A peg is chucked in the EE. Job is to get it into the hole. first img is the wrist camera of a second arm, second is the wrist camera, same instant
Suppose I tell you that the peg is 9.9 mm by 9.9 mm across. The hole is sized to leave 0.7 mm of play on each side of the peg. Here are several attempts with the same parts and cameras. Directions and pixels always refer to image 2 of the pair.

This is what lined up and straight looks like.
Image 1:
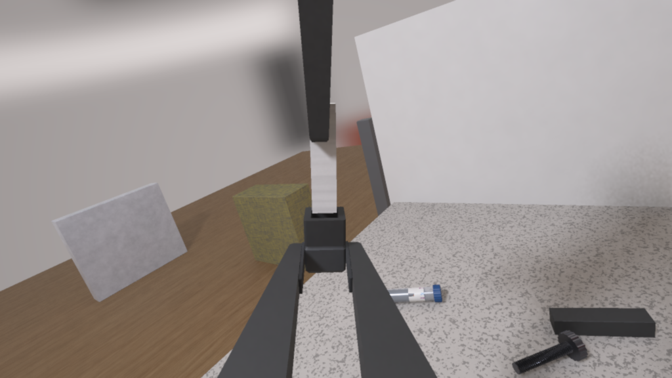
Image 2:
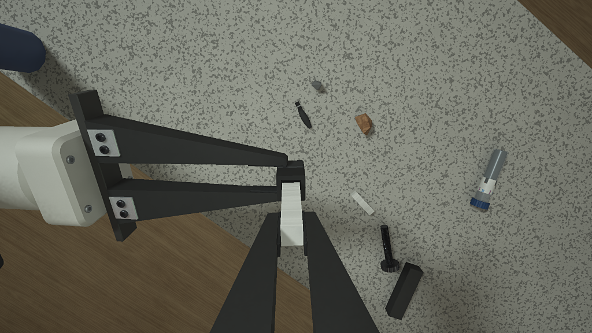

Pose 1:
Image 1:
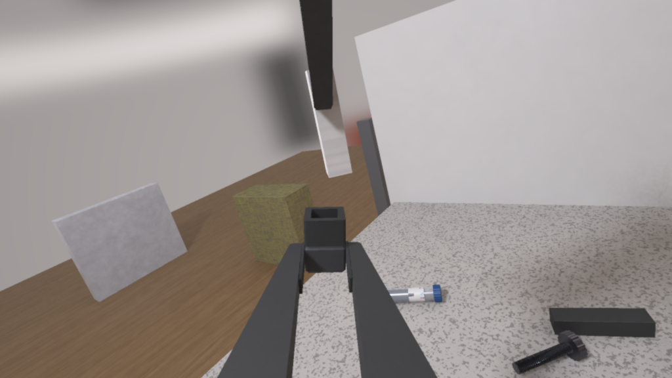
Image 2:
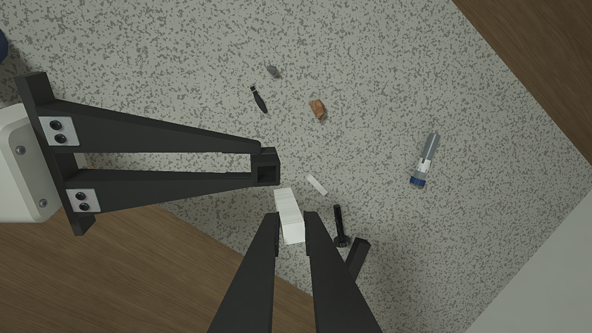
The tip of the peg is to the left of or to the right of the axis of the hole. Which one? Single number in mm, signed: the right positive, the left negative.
6.0

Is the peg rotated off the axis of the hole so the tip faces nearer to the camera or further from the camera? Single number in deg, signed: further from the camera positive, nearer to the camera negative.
11

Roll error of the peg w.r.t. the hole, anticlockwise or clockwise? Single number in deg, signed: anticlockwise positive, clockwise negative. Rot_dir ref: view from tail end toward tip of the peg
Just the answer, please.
6

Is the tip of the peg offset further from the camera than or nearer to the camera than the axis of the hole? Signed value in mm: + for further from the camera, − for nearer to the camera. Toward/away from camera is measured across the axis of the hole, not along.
8.0
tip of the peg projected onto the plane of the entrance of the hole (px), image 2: (278, 182)
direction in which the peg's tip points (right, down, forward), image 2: [-0.16, -0.29, 0.94]

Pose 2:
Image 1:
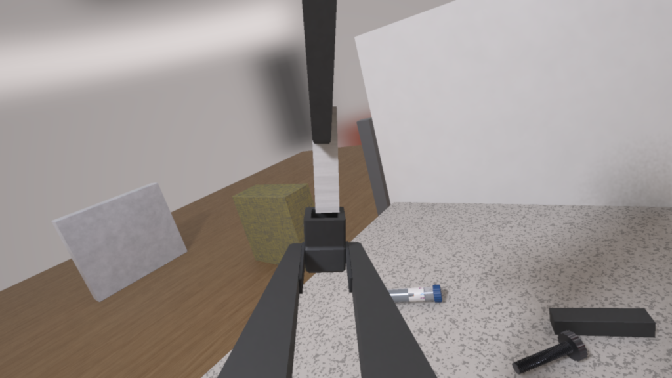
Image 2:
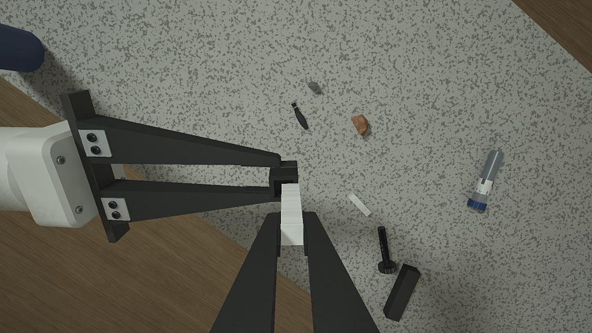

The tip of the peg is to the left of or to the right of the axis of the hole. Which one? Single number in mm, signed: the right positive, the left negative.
3.7

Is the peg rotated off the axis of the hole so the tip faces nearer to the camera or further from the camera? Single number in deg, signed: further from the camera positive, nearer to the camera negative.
1

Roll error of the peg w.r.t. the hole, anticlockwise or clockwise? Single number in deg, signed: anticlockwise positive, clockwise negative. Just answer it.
-1

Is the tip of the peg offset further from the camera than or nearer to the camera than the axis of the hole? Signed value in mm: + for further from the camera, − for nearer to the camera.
1.2
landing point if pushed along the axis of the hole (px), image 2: (290, 190)
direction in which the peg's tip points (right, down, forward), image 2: [-0.04, -0.39, 0.92]

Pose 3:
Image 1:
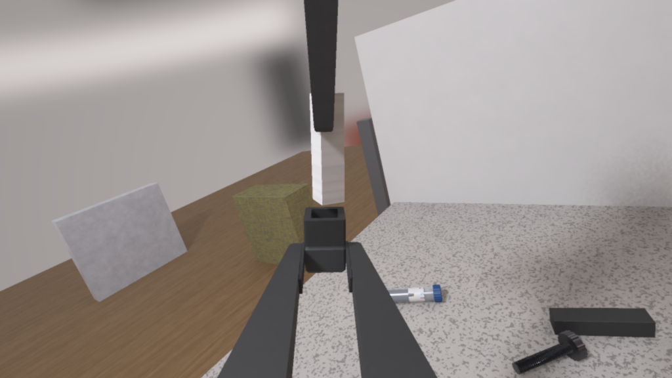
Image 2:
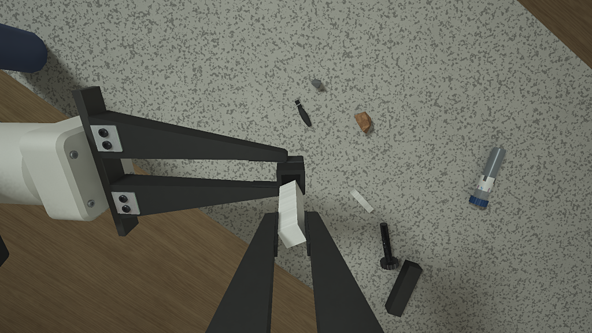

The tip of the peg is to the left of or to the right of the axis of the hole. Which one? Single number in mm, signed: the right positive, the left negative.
0.0

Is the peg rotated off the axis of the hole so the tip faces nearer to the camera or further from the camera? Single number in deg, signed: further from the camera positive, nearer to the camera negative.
0

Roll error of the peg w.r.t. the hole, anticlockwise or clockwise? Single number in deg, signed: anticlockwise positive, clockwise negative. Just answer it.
24

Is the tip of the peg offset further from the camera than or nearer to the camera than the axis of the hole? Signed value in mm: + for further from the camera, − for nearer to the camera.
1.7
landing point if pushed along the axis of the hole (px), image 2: (291, 185)
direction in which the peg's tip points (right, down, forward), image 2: [-0.02, -0.41, 0.91]

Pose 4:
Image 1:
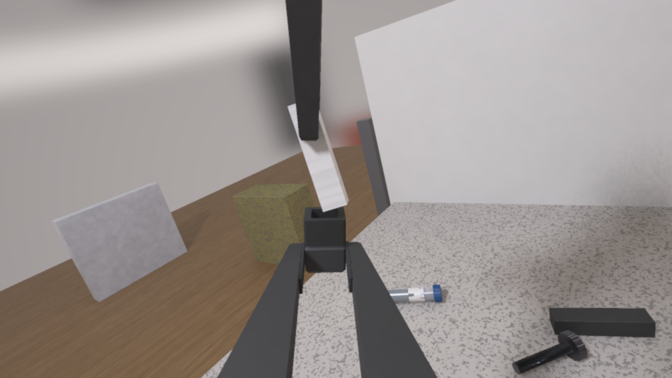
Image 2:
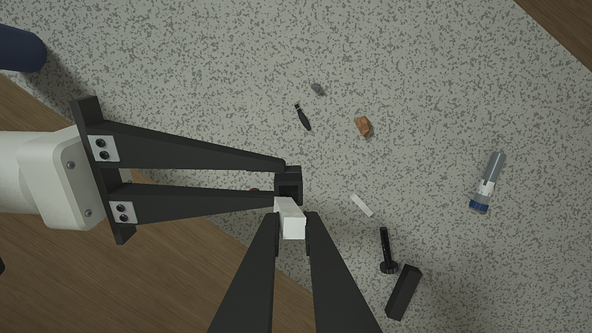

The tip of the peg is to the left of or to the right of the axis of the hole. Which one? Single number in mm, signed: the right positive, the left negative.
-3.5

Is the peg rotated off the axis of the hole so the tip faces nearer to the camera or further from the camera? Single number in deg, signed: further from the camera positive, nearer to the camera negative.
18

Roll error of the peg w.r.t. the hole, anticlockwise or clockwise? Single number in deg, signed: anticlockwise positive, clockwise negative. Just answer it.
-7

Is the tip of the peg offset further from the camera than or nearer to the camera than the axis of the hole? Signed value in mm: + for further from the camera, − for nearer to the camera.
5.0
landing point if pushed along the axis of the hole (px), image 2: (282, 201)
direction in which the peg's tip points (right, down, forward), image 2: [-0.17, -0.11, 0.98]
